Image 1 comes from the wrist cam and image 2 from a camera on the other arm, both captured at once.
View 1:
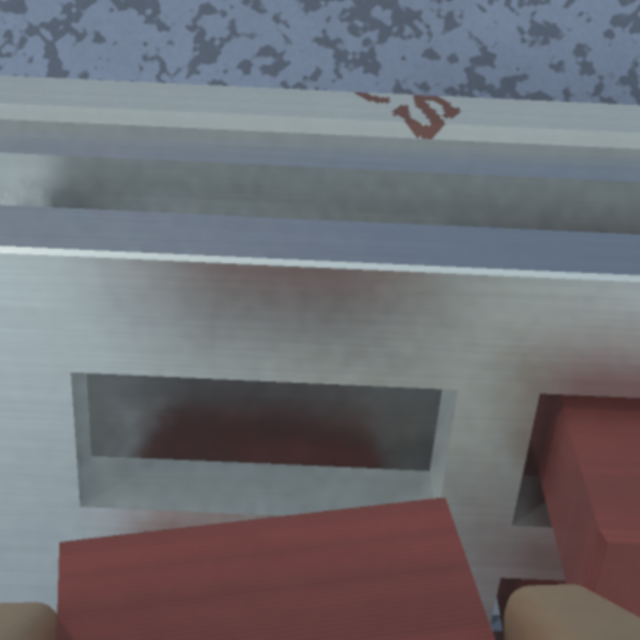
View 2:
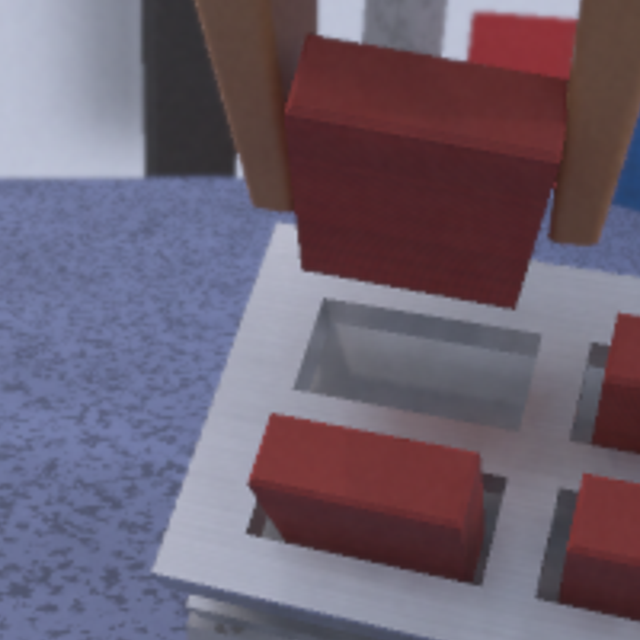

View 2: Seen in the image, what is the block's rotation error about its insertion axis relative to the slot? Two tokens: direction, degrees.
anticlockwise 4

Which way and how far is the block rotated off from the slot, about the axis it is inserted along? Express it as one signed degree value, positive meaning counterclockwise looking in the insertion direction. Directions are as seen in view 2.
+4°

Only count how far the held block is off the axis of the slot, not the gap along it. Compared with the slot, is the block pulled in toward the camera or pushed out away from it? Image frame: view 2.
Pushed out

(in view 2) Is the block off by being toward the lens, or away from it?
Away from the lens, 5 mm.

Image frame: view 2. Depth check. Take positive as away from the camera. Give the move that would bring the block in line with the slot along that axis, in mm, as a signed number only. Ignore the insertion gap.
-5

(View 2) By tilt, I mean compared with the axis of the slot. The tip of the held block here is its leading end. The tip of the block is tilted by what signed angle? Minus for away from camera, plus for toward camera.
-5°

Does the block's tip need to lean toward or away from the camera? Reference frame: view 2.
It needs to lean toward the camera.

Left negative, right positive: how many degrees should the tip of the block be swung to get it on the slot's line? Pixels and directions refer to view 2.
8°

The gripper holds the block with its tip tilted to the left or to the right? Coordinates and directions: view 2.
The tip is tilted to the left.

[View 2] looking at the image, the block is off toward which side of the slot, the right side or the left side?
the right side

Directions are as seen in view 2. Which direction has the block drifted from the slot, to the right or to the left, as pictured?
It has drifted to the right.

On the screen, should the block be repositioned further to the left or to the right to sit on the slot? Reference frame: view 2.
It should be repositioned further to the left.
